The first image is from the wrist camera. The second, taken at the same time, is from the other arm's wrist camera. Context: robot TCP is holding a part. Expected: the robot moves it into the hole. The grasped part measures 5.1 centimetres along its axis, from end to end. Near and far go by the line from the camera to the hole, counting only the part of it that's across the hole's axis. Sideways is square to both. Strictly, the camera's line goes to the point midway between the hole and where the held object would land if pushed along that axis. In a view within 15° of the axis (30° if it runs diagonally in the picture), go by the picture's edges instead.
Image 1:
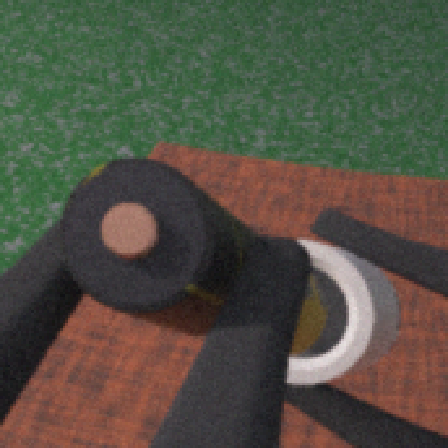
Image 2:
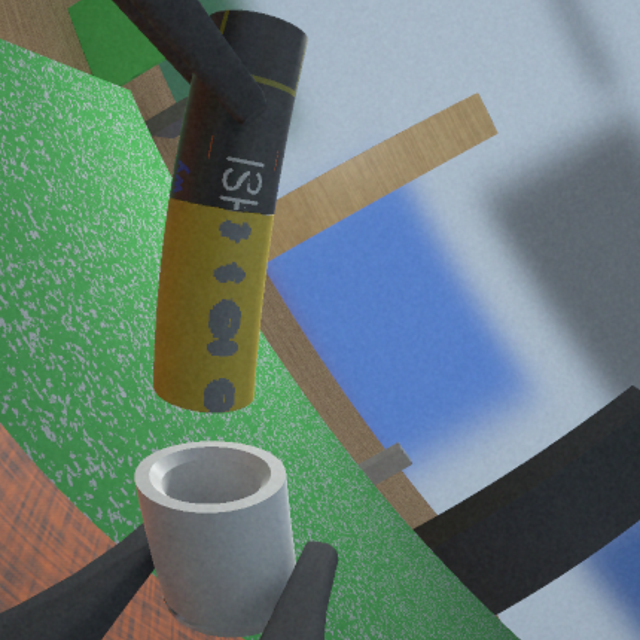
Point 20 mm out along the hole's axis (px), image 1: (252, 310)
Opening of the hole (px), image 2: (209, 472)
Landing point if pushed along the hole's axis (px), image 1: (299, 309)
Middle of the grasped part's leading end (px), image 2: (203, 392)
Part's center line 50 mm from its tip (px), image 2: (258, 27)
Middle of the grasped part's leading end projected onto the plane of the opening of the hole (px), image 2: (212, 474)

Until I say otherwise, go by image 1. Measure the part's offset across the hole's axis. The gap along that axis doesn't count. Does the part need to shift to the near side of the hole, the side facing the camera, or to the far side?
far
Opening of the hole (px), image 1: (295, 311)

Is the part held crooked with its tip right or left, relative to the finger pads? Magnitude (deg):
Left, 3°
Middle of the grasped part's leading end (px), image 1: (273, 308)

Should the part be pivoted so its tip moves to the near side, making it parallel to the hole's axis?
Yes

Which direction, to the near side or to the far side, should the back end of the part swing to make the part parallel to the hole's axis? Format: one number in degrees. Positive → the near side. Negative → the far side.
-3

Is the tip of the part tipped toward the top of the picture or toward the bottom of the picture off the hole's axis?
Down

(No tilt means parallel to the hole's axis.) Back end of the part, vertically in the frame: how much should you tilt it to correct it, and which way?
7°, down
